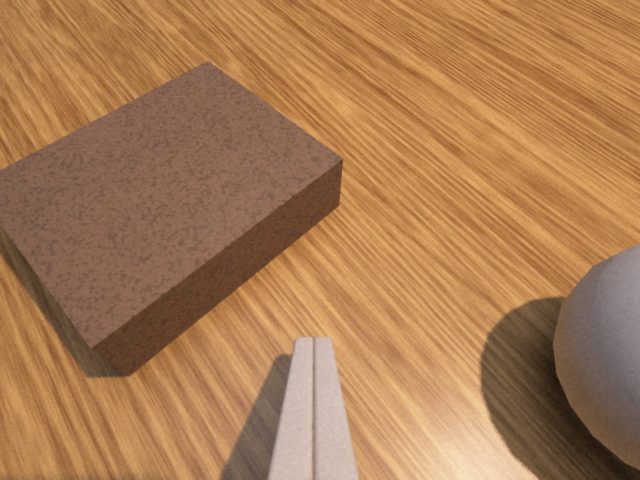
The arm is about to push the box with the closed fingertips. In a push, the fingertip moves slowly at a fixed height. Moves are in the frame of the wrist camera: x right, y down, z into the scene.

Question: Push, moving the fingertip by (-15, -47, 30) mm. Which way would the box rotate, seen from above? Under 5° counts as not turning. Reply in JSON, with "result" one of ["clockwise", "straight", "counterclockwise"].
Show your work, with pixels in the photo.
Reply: The push goes from (313, 344) to (273, 191).
In the photo, it goes mostly up.
The center of mass is at (174, 196).
The push's line passes right of the center of mass.
Pushing up, right of the center of mass, turns it counterclockwise.
Answer: {"result": "counterclockwise"}

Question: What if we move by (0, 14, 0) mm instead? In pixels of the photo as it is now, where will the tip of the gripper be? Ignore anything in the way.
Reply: (313, 393)

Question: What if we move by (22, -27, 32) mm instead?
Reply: (376, 248)

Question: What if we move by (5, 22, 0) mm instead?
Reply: (331, 419)
